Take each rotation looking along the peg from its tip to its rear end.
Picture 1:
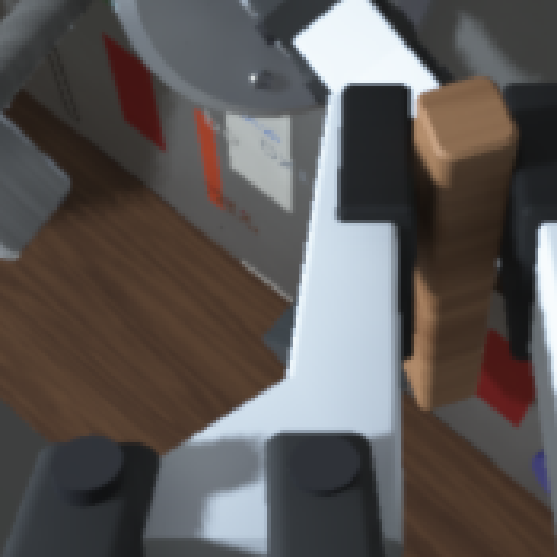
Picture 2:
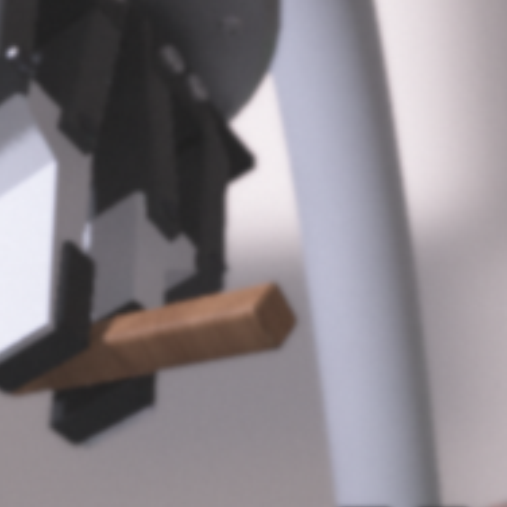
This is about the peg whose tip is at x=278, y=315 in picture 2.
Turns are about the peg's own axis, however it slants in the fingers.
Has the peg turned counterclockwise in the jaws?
No
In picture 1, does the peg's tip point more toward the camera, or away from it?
Away
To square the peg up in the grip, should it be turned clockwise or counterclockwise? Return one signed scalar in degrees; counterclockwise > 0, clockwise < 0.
18
